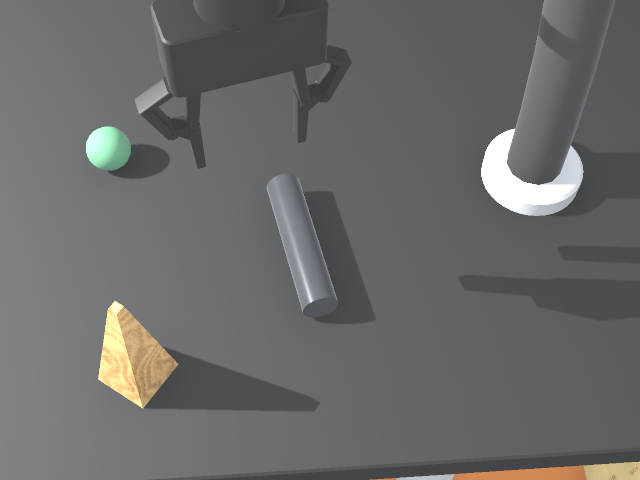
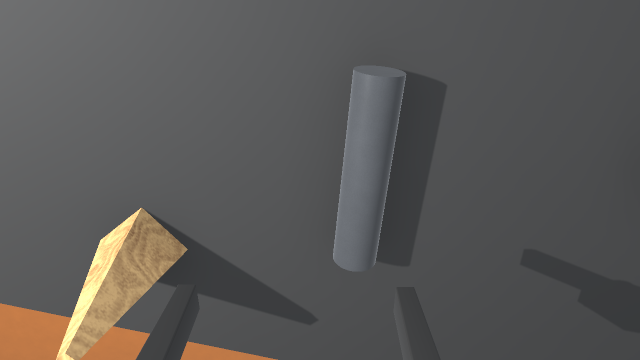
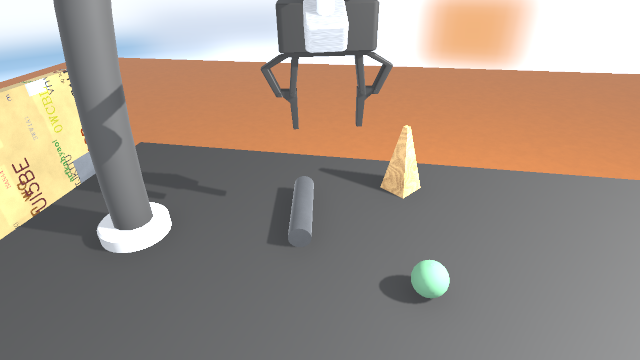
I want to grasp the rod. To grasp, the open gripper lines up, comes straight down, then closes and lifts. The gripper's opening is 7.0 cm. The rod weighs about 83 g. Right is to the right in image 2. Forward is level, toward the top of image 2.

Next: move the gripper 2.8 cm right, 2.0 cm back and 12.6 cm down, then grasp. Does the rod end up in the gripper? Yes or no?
Yes
